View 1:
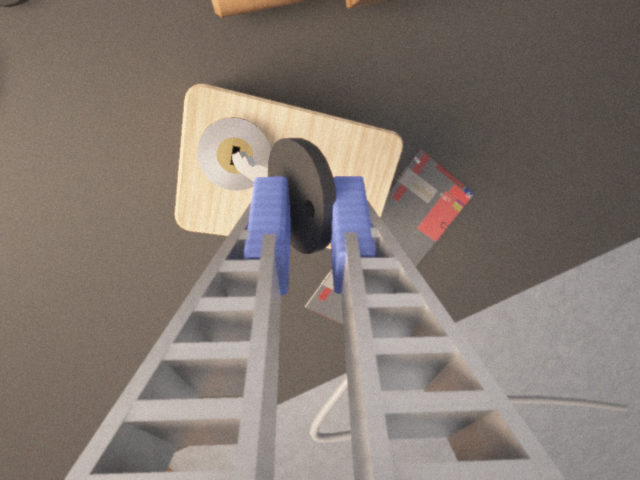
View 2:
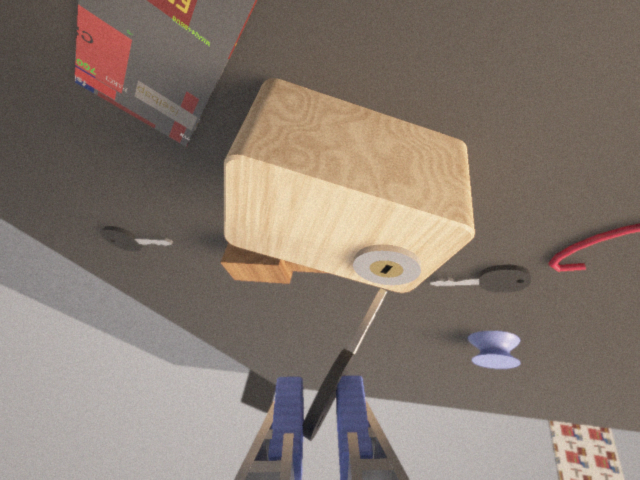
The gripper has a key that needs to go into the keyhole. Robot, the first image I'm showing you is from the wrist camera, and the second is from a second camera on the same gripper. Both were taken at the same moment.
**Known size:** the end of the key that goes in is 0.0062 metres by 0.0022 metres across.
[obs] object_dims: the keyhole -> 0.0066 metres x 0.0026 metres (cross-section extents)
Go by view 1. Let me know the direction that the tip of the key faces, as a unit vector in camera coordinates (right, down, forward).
[-0.55, -0.41, 0.73]
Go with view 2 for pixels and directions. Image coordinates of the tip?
(383, 291)
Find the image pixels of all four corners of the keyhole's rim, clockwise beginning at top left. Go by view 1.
(232, 145), (240, 146), (237, 166), (230, 164)
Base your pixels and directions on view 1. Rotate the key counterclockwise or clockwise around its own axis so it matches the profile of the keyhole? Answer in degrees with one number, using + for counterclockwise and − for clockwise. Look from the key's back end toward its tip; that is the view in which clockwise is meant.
-14
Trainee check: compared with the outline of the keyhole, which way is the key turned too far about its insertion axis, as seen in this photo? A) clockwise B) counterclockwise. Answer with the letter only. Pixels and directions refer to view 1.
B
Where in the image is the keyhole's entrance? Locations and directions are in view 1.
(235, 155)
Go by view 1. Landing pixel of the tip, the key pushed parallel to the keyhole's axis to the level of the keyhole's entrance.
(235, 152)
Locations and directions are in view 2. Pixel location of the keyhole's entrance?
(386, 269)
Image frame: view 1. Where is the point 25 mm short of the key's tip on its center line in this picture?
(270, 179)
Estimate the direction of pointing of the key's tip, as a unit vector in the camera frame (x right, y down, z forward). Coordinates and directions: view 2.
[0.50, -0.67, 0.55]
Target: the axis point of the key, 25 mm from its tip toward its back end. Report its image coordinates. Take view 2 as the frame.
(351, 351)
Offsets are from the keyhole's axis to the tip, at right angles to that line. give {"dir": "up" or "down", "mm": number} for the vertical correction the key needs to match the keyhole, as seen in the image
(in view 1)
{"dir": "down", "mm": 1.0}
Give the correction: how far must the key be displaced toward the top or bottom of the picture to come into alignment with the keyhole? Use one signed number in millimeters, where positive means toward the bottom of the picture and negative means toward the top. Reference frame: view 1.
+1.0 mm
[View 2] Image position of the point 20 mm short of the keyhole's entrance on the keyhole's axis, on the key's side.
(381, 321)
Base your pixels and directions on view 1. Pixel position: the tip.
(236, 157)
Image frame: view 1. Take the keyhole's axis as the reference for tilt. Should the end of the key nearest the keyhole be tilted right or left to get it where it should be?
right
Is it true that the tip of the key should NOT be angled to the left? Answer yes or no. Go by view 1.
yes
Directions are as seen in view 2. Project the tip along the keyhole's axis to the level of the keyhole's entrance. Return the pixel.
(385, 270)
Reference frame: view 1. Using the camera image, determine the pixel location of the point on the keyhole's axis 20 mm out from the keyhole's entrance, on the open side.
(235, 168)
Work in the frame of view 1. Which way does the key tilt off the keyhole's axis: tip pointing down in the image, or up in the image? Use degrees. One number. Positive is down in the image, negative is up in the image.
-4
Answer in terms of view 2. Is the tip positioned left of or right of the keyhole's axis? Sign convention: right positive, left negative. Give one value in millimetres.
-0.4
